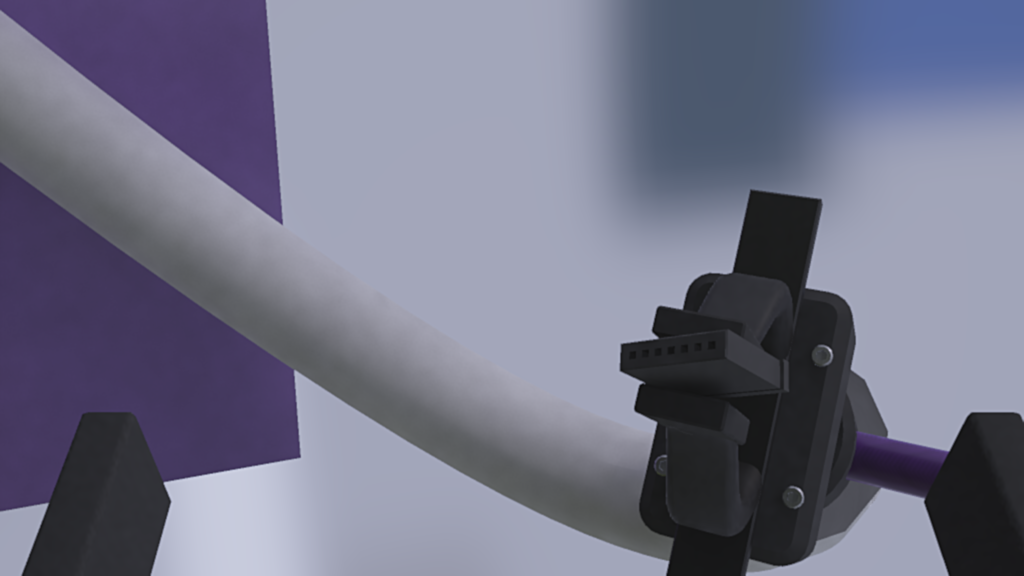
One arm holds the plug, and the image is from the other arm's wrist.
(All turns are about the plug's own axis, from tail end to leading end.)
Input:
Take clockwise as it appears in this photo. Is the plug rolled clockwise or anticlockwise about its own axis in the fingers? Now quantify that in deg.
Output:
Anticlockwise, 14°
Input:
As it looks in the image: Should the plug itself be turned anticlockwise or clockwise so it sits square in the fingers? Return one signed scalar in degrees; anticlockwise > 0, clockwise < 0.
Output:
-14
